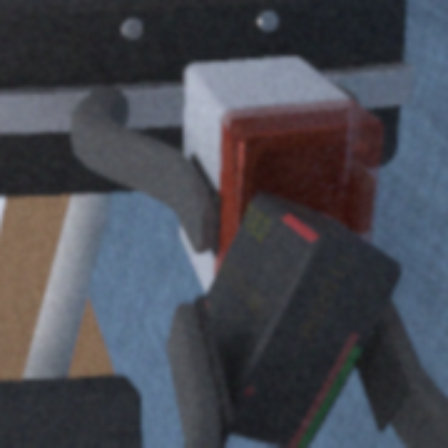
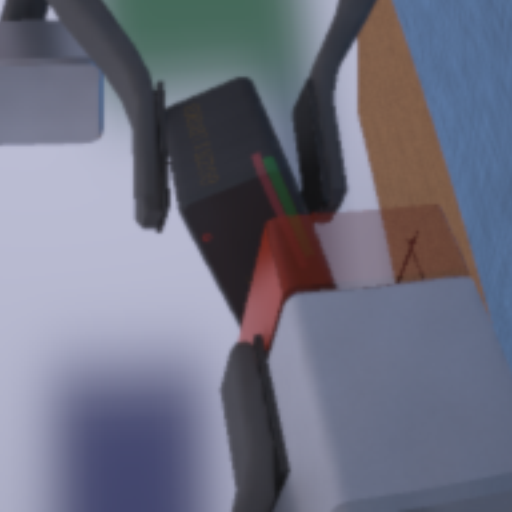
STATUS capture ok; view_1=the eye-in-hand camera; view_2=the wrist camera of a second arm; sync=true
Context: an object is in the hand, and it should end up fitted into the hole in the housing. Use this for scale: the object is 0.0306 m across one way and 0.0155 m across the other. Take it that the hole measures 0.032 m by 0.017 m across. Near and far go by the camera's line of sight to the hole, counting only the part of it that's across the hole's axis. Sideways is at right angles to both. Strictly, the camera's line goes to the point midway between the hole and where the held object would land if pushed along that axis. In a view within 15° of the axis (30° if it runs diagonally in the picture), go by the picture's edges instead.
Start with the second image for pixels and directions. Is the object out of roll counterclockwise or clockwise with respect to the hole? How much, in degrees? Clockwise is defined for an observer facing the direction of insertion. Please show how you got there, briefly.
Across its leading end, its midline runs from (218, 279) to (311, 241)
Matched to the hole, that would run from (215, 262) to (313, 258)
So it's rolled about 26° clockwise
Answer: Clockwise, 26 deg
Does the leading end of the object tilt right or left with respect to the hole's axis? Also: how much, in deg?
Right, 2 deg
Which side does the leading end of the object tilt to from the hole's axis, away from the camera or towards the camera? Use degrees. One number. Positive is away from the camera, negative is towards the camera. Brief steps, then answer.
Leading end at (264, 260)
20 mm back along its center line: (242, 182)
If it were straight, that would be at (241, 166)
The difference has a component of 14.5 px away from the camera
At about 4.37 px/mm, that's 14.5 / 4.37 = 3.3 mm
Its tail end leans asin(3.3 / 20) = 9° that way, so its leading end points towards the camera
Answer: -9
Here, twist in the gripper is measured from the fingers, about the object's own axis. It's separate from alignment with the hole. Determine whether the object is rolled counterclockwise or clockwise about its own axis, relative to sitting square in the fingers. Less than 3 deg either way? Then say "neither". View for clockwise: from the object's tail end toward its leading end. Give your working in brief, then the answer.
Across its leading end, its midline runs from (218, 279) to (311, 241)
Square in the fingers, that would run from (215, 262) to (313, 258)
So it's rolled about 26° clockwise
Answer: Clockwise
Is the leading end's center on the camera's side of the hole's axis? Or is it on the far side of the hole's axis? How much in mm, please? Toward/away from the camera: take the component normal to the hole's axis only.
Camera's side, 8.5 mm
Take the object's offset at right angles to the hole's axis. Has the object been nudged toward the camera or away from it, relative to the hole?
Toward it
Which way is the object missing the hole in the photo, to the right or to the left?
It's missing it to the left.
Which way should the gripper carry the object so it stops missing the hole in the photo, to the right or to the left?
It should carry it to the right.
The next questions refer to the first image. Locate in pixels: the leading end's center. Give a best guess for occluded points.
(255, 288)
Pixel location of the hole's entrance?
(306, 239)
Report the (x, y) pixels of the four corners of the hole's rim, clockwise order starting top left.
(263, 155), (362, 144), (344, 313), (250, 327)
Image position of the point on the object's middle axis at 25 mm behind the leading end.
(310, 348)
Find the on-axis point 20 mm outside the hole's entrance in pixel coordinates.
(350, 298)
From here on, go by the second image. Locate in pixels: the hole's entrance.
(328, 303)
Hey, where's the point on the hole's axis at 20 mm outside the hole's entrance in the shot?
(300, 207)
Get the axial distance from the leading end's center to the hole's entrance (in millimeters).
4.3 mm
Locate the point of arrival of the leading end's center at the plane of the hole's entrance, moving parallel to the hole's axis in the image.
(270, 283)
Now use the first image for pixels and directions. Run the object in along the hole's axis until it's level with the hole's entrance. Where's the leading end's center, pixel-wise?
(248, 276)
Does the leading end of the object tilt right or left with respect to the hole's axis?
Left
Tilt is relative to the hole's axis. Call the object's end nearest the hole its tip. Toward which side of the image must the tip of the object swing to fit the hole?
Right
